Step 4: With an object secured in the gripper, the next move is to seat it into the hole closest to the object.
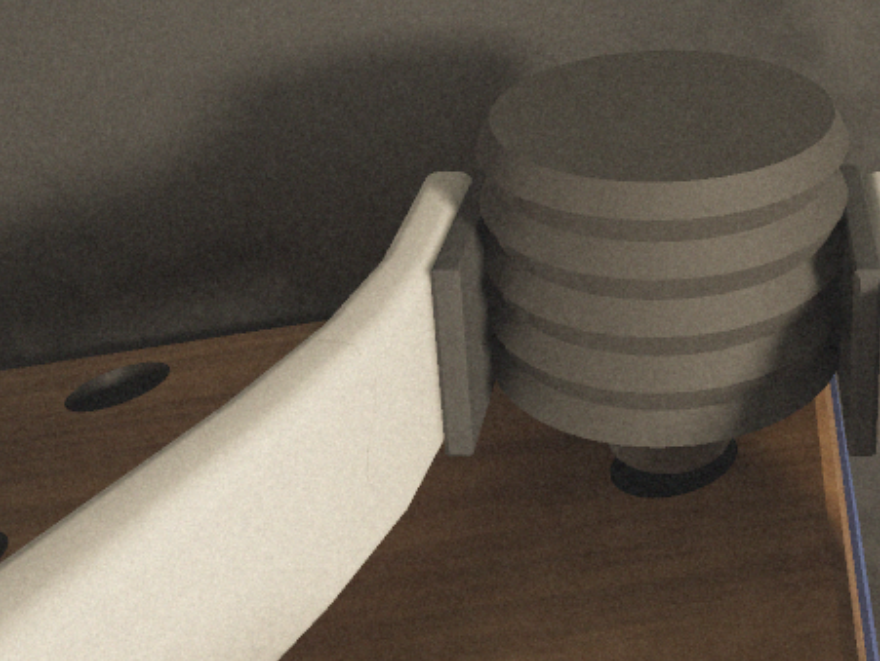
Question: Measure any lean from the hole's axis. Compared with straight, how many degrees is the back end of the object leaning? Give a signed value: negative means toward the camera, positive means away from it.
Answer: -8°

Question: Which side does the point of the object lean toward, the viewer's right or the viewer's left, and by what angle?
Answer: The viewer's left, 8°

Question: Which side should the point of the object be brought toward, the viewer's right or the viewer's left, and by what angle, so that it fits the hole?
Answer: The viewer's right, 8°

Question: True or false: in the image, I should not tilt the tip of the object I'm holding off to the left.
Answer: True
